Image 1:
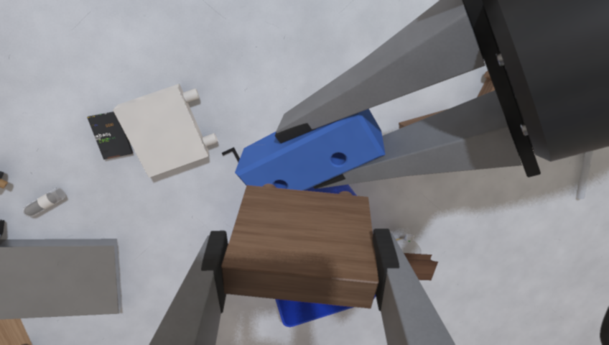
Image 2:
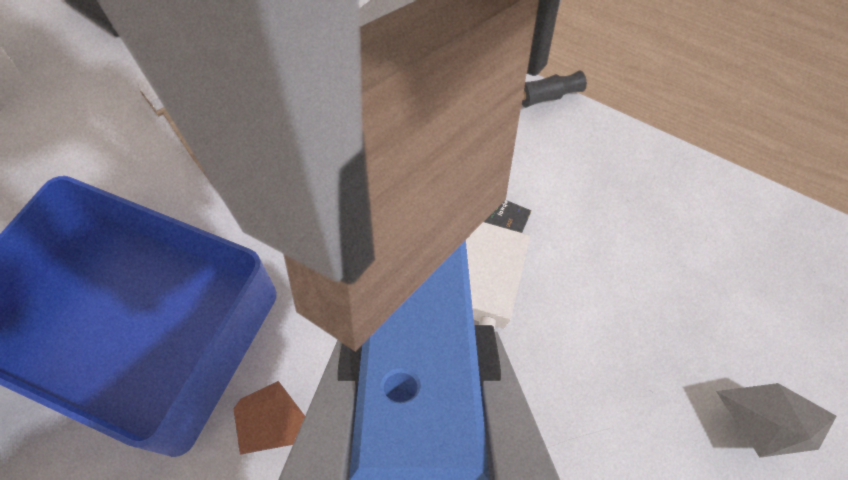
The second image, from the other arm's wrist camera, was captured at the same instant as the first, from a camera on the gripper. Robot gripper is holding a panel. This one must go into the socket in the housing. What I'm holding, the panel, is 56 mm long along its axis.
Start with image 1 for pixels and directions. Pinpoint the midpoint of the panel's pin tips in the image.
(307, 192)
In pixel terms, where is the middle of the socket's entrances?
(308, 173)
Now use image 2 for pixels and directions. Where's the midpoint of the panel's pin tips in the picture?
(412, 275)
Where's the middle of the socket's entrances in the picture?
(402, 324)
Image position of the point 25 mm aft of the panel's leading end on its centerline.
(413, 187)
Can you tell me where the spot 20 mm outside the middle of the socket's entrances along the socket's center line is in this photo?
(400, 268)
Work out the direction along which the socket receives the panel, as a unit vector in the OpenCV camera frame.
[0.00, 0.75, 0.66]
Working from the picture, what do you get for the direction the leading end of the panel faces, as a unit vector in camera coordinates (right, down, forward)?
[-0.02, 0.73, 0.69]
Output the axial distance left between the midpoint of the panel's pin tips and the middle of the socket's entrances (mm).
20.6
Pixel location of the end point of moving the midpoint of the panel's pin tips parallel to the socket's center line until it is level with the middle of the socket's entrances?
(413, 332)
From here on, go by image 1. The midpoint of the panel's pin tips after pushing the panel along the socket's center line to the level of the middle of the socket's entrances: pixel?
(309, 167)
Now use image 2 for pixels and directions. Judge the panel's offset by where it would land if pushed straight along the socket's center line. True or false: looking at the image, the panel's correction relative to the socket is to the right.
False
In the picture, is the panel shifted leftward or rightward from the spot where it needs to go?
It's shifted rightward.
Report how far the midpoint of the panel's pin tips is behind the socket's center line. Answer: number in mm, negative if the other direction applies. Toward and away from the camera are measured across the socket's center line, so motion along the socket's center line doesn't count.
-2.8
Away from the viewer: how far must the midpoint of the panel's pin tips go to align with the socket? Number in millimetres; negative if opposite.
+2.8
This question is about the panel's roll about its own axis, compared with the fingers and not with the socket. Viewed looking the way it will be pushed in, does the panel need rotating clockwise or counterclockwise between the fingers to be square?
counterclockwise
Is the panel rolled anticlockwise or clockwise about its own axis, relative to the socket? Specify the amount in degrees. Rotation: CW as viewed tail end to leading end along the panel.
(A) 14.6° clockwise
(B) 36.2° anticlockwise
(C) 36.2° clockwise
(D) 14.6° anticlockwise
C
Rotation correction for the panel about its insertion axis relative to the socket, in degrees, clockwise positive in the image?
-36.2
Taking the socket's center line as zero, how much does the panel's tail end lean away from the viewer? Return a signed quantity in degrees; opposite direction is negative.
-1.7
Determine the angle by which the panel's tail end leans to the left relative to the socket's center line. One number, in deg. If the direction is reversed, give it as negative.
-0.9
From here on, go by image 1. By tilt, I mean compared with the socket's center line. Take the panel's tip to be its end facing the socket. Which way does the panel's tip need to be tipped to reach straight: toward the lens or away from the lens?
Toward the lens, by 1.8°.
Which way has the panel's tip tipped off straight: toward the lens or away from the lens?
Away from the lens, by 1.8°.
